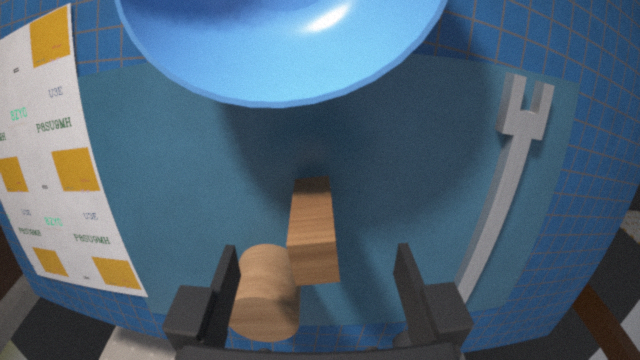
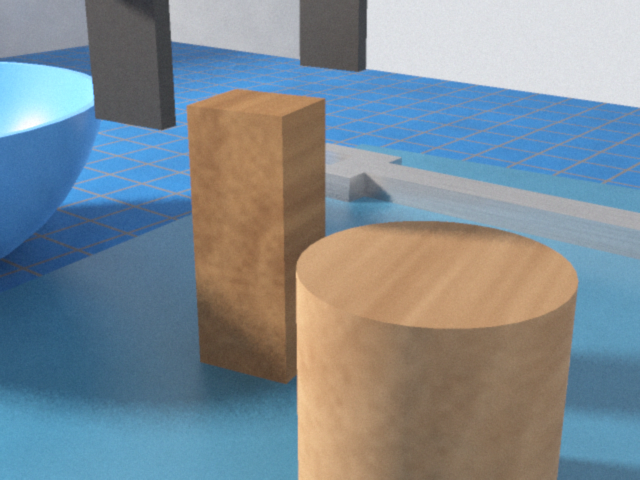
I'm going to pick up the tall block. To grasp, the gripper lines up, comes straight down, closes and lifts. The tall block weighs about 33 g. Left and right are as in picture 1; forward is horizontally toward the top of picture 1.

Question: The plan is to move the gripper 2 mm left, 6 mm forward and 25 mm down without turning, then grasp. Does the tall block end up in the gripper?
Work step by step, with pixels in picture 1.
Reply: Open fingertips: [242, 224] and [384, 223]
Their height above the table: 55 mm
Way in: clear.
The fingers overlap it by 22 mm from their tips.
Width at the pads: 25 mm
Once gripped, the pads press on it head-on.
Weight: about 33 g
Center of mass: [314, 224], 10 mm horizontally from the middle of where it's gripped
The pads can hold that.
Answer: Yes.
